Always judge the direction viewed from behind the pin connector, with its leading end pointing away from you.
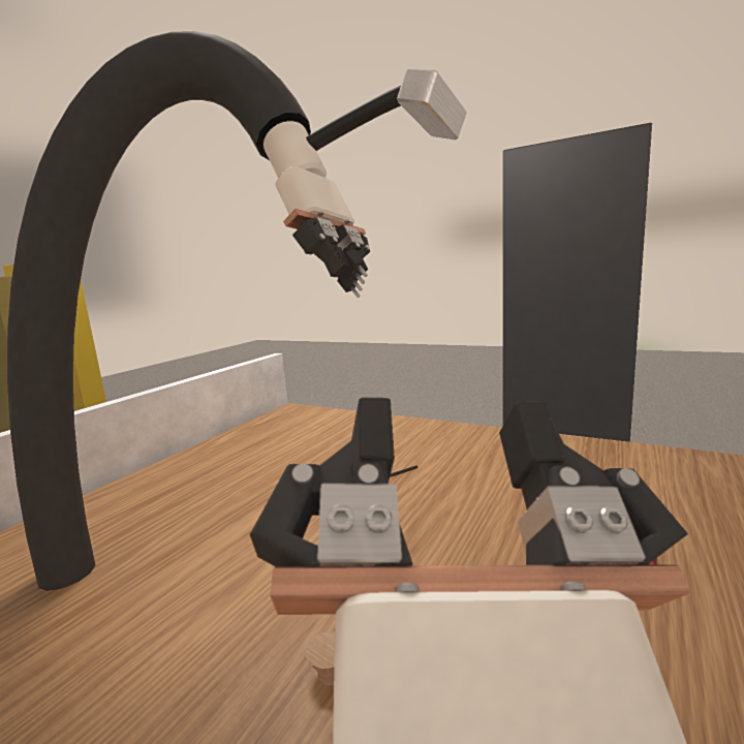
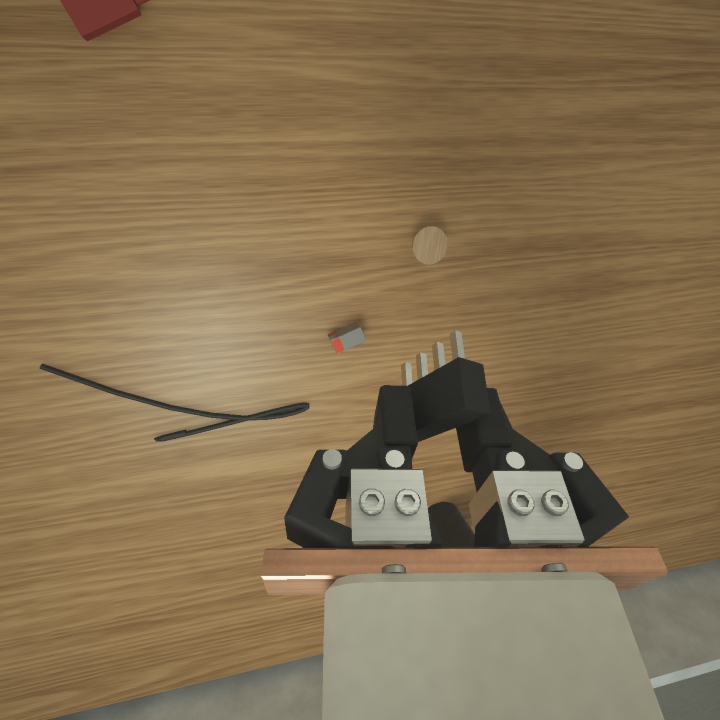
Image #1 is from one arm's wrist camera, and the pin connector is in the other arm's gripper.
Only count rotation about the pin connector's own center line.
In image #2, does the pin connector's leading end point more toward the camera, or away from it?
away

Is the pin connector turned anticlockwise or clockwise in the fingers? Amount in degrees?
26° clockwise
